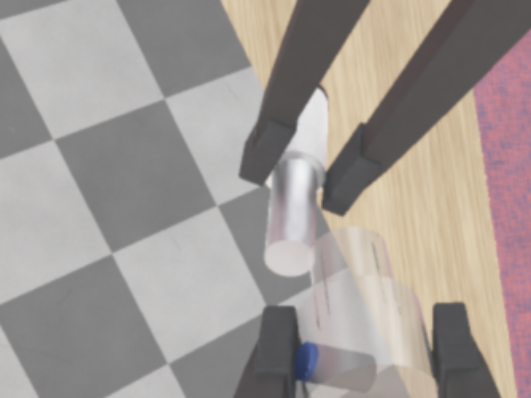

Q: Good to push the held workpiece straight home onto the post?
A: Not yet. Tilt the held workpiece's rear end 7° left and 3° closer to the camera, pivoting on its leading end. Move the held workpiece 13.1 mm left and 4.3 mm farther from the camera. Then push it straight on.
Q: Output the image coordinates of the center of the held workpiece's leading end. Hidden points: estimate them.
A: (348, 254)
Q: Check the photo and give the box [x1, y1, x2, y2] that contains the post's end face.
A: [264, 240, 314, 276]
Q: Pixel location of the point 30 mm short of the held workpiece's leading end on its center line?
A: (365, 362)
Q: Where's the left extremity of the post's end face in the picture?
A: (264, 257)
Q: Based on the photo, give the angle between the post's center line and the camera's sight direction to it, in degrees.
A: 44°
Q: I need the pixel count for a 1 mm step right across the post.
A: 4.4
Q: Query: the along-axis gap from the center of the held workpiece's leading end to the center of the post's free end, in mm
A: 2.4 mm
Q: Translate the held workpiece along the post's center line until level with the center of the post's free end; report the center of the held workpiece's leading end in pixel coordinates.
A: (348, 246)
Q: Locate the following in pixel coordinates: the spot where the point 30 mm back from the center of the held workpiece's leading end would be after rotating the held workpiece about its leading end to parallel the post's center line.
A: (348, 358)
